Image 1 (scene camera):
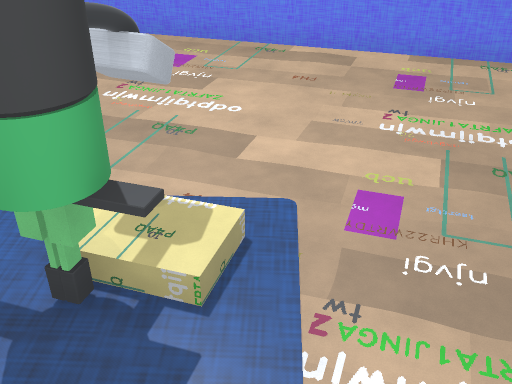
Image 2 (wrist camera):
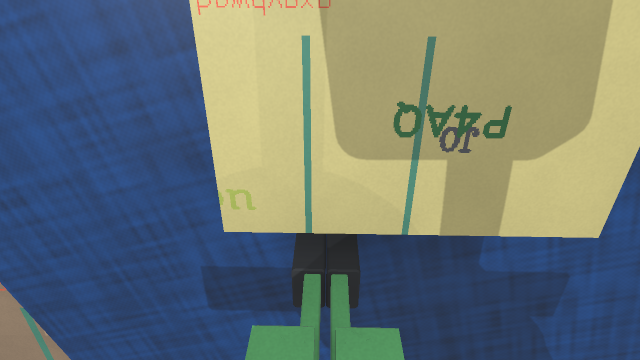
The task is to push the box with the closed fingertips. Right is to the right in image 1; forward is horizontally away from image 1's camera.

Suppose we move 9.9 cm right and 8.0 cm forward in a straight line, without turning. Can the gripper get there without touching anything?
No.
